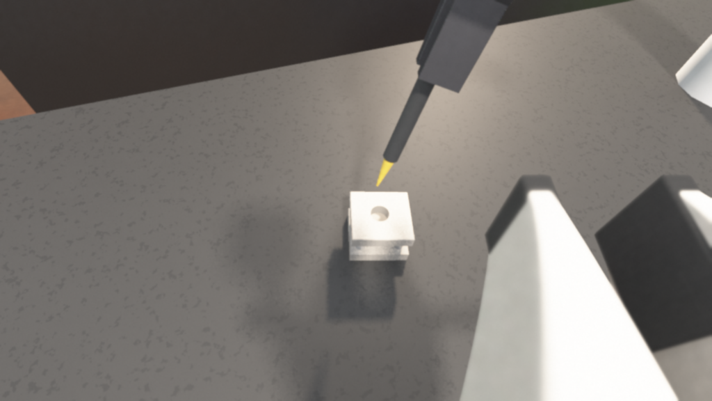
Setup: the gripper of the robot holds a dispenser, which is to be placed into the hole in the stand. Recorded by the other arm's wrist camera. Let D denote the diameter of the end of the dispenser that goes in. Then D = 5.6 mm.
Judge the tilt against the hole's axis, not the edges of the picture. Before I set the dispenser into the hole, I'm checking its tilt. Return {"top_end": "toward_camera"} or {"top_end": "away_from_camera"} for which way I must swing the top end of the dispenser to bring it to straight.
{"top_end": "toward_camera"}

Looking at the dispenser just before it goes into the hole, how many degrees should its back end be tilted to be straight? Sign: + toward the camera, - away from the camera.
+15°

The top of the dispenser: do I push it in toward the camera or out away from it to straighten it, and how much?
In toward the camera, 15 degrees

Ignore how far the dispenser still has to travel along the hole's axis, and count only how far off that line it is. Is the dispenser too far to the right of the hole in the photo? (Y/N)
N

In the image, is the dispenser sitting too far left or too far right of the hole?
Left

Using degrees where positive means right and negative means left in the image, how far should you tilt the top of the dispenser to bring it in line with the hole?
-11°

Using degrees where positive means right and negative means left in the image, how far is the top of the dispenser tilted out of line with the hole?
11°

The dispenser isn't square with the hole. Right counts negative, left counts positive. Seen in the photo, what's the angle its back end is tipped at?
-11°
